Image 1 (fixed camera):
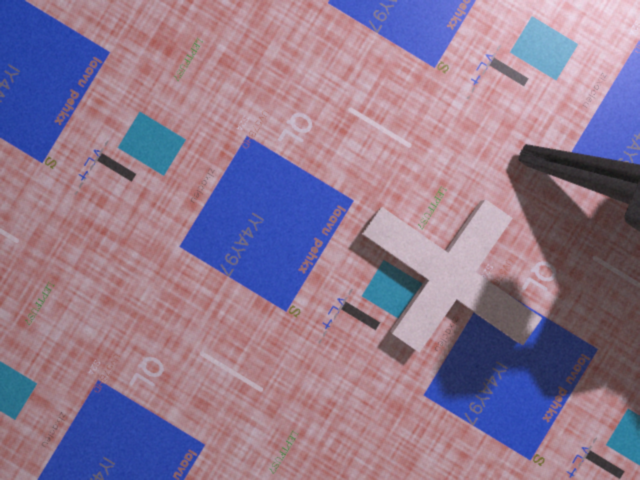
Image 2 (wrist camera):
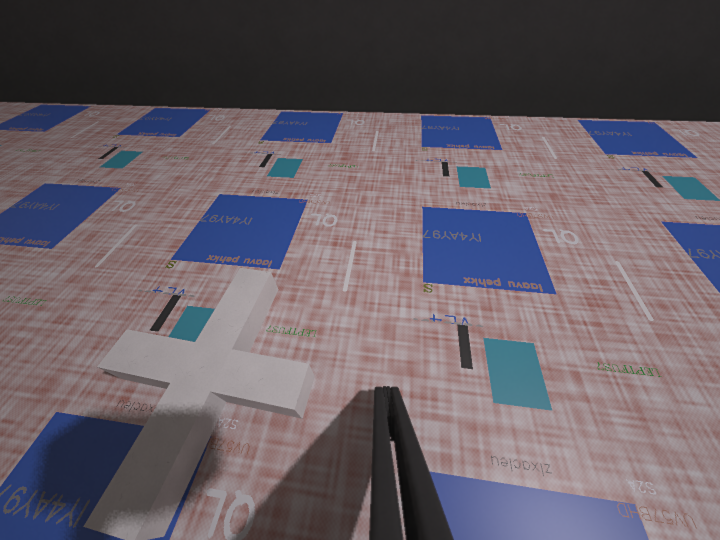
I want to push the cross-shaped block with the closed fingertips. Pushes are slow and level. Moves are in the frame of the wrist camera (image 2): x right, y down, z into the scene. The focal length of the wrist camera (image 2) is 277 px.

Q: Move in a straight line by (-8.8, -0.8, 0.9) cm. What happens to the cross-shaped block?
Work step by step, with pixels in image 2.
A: The push goes from (386, 396) to (232, 375).
In image 2, it goes mostly left.
The center of mass is at (210, 371).
The push's line passes through the center of mass.
Pushing left, through the center of mass, slides it with almost no turn.
Answer: It slides along with almost no turn.

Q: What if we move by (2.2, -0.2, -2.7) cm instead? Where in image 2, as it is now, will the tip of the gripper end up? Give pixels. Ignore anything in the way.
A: (441, 418)

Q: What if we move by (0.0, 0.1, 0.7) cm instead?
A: (385, 392)

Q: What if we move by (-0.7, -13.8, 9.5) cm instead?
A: (368, 191)
